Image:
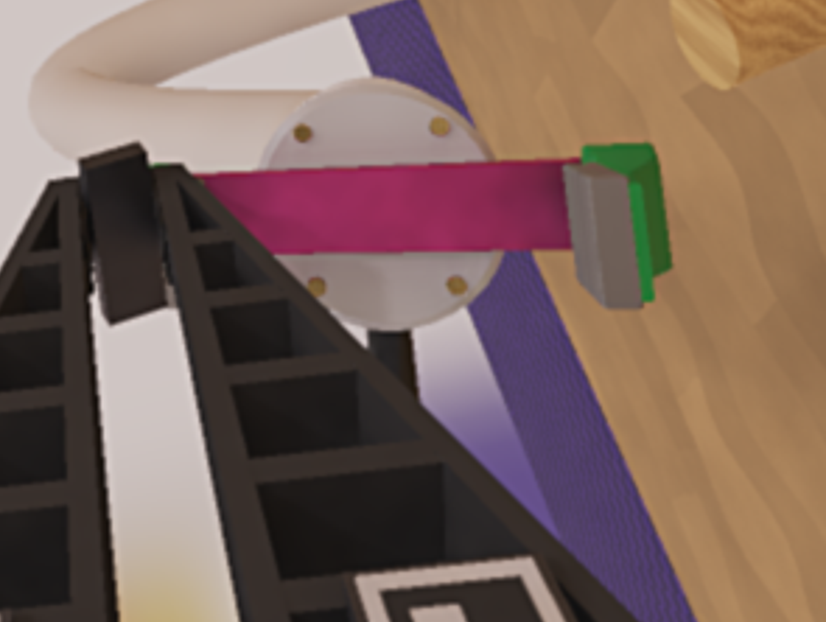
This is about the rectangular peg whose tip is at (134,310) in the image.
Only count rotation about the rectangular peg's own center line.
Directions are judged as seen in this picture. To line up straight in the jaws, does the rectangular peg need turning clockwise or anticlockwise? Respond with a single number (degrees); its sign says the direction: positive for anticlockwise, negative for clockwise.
-18
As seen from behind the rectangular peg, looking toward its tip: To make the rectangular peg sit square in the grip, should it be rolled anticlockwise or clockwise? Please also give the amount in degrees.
clockwise, 18 degrees
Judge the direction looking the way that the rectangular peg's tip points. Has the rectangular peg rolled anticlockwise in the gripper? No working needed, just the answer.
yes
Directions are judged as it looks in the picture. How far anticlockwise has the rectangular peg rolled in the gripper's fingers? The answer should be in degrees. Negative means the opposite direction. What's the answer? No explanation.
18
